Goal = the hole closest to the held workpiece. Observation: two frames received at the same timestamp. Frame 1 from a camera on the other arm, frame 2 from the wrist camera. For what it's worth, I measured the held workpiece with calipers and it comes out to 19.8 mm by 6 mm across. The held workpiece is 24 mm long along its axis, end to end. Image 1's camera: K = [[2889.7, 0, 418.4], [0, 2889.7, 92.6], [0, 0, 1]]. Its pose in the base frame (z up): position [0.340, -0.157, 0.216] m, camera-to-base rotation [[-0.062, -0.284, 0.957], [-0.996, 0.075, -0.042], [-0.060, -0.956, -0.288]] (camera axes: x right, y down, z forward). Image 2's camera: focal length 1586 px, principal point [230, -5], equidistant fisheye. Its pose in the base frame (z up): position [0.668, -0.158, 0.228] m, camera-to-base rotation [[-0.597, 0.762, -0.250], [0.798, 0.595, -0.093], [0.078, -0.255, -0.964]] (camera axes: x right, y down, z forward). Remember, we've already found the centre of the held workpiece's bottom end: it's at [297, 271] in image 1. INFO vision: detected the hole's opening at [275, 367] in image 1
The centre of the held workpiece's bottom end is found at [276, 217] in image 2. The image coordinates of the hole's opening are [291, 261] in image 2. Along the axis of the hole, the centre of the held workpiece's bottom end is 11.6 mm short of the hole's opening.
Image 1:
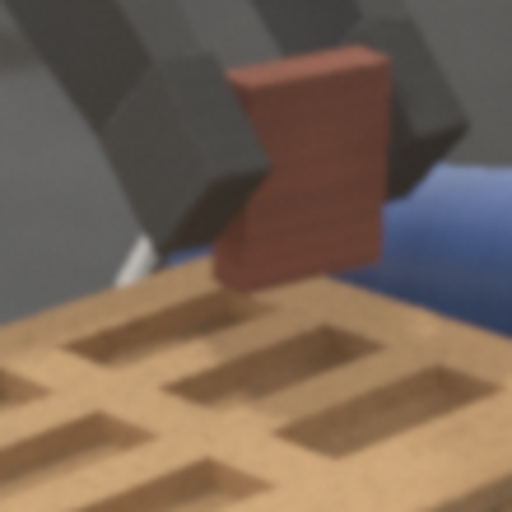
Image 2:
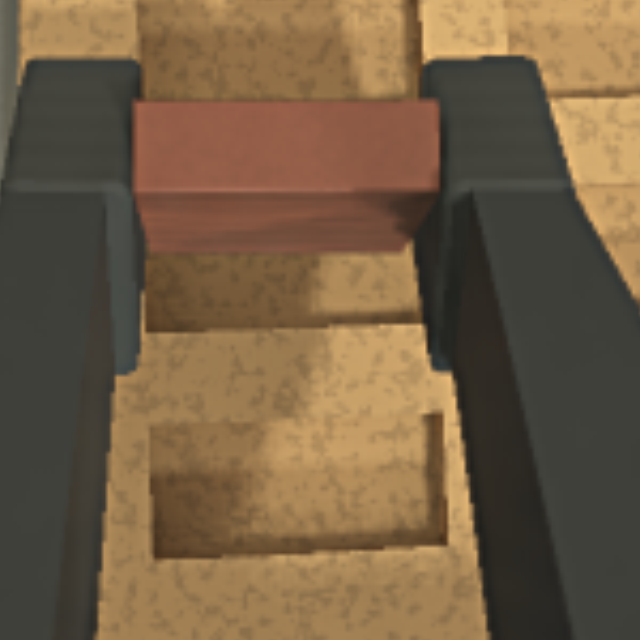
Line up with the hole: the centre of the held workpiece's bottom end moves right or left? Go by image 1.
left
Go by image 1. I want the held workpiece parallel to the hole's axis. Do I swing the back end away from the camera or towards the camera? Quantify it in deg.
1 degree away
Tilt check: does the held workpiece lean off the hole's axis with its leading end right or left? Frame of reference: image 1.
left
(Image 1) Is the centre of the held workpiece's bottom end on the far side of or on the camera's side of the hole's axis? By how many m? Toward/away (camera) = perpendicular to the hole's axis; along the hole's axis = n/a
0.0005 m to the camera's side
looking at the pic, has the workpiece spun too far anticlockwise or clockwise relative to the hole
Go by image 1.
clockwise
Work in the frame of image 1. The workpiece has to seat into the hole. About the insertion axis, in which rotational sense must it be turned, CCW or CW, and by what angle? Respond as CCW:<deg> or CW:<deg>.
CCW:2
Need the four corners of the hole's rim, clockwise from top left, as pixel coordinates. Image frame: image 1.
[155, 388], [326, 323], [391, 346], [220, 414]
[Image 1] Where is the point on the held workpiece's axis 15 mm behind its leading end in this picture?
[302, 145]
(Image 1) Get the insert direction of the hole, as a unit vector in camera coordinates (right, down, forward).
[0.06, 0.96, 0.29]
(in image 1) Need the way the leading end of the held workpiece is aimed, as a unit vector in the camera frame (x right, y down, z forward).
[-0.05, 0.95, 0.29]
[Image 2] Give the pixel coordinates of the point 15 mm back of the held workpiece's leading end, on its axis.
[282, 176]
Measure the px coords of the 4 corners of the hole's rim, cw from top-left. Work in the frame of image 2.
[141, 198], [431, 190], [438, 322], [145, 333]
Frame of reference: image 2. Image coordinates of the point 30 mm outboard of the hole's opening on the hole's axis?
[342, 221]
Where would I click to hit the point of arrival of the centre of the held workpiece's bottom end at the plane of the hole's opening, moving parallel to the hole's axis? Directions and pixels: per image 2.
[262, 233]
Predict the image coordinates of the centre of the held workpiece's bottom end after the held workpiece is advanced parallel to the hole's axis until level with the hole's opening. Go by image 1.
[305, 366]
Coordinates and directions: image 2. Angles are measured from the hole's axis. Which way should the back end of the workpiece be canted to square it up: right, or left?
It should be canted right.
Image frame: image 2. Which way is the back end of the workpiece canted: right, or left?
It's canted left.
